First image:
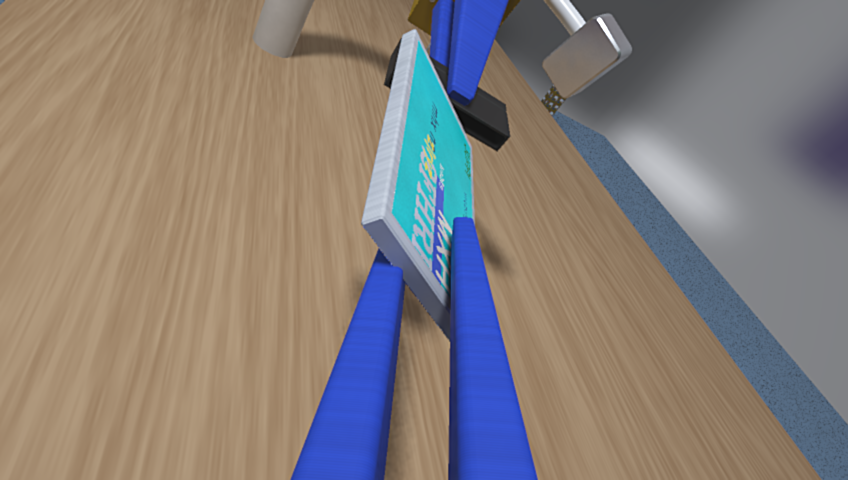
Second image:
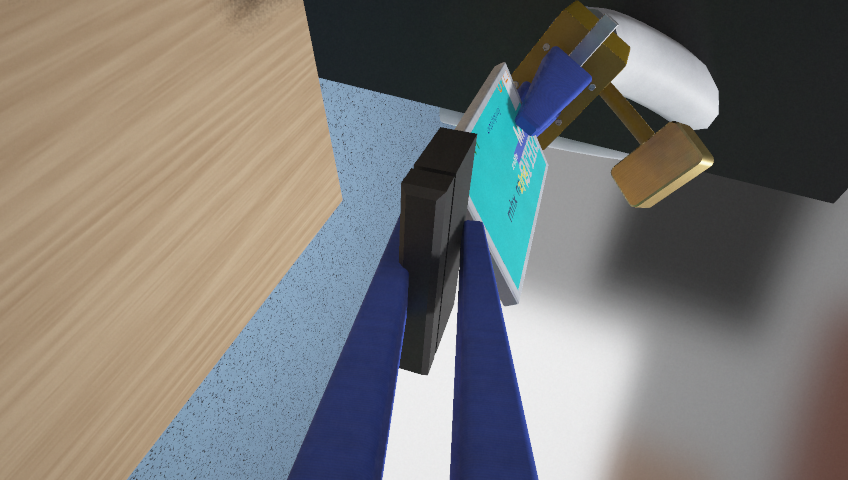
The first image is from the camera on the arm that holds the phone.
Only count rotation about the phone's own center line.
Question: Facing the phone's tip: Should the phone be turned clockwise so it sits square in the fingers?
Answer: no
